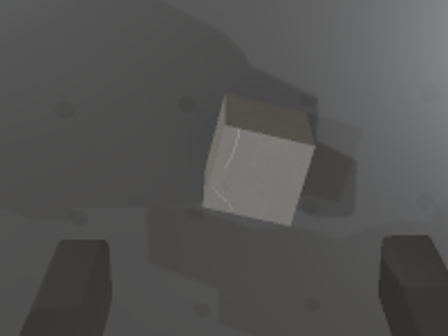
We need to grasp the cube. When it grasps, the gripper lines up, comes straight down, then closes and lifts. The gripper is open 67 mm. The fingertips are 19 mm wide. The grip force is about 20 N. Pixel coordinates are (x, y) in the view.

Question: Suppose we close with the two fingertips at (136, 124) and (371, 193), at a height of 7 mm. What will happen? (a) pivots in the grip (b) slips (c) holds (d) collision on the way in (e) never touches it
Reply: c
